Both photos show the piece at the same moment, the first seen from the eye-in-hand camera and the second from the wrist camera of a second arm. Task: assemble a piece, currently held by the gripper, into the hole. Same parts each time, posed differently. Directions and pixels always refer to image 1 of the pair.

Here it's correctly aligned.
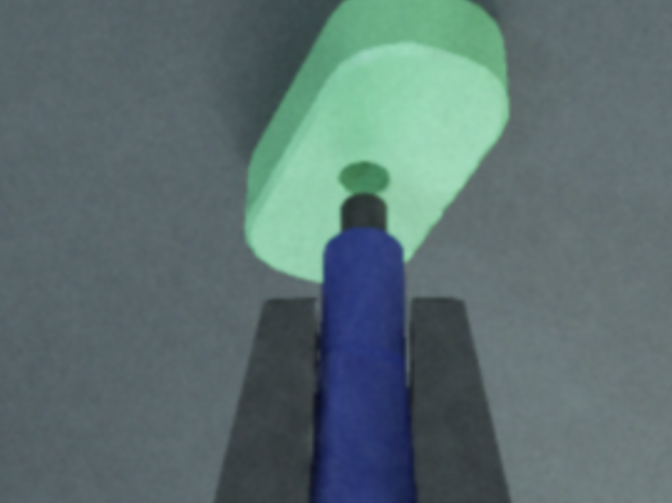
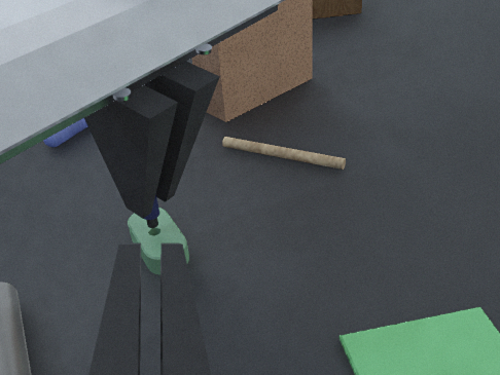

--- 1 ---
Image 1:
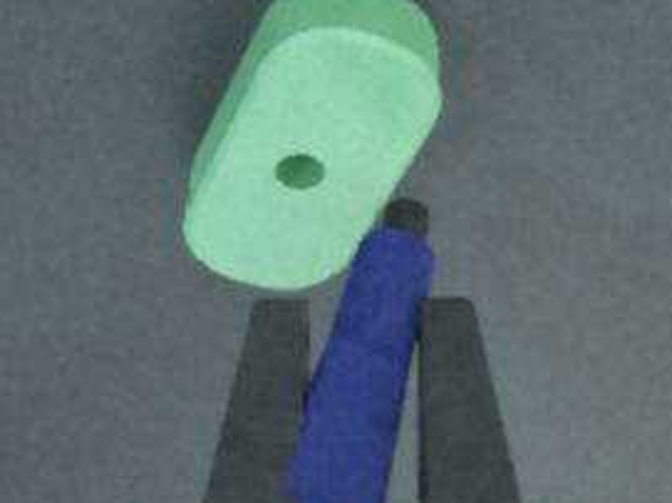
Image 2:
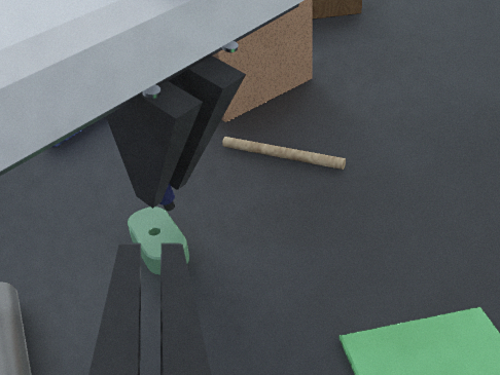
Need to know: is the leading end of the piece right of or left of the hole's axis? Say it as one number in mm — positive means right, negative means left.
9.8

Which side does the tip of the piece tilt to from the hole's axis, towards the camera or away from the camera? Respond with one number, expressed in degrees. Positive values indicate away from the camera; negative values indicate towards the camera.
-2

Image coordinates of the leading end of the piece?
(408, 214)

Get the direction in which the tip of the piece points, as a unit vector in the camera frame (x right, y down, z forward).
[0.15, -0.67, 0.73]

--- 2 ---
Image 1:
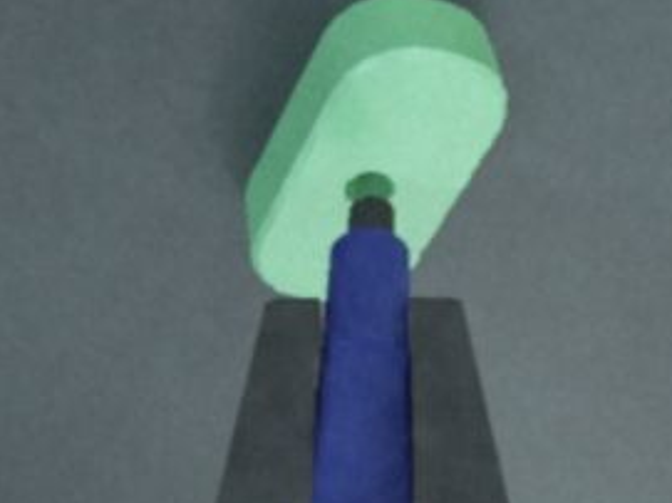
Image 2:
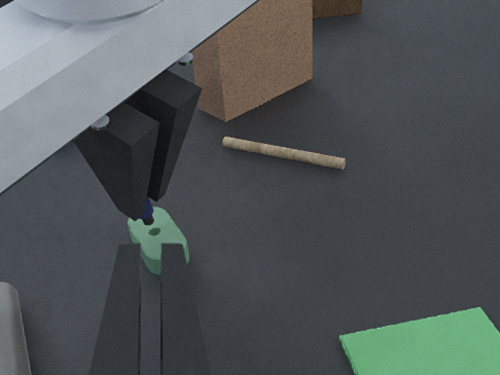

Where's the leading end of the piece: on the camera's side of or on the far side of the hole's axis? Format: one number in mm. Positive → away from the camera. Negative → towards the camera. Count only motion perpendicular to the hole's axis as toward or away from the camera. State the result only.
-1.7

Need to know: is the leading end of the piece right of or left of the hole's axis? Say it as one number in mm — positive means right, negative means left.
-0.1

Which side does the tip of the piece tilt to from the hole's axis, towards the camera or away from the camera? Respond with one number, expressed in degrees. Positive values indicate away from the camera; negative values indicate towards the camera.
1

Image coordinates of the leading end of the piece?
(372, 211)

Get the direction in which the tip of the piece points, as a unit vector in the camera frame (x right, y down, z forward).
[-0.04, -0.69, 0.72]

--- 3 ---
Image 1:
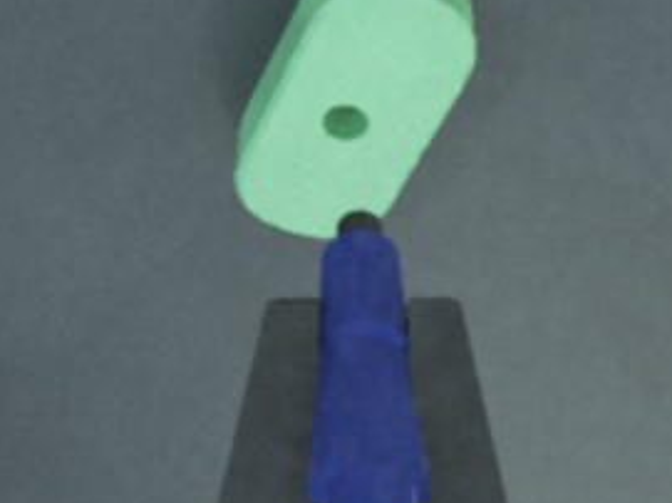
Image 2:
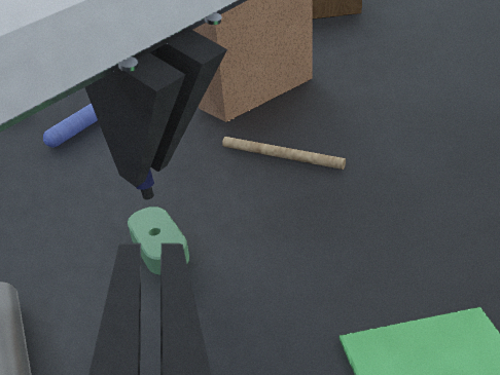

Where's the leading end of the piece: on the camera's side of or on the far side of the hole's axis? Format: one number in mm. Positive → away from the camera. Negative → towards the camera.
-0.6

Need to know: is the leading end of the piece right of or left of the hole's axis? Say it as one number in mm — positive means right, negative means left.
1.3

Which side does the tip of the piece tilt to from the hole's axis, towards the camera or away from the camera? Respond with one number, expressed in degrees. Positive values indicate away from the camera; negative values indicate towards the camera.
8

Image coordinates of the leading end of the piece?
(359, 227)

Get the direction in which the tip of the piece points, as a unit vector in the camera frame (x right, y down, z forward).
[-0.12, -0.54, 0.83]
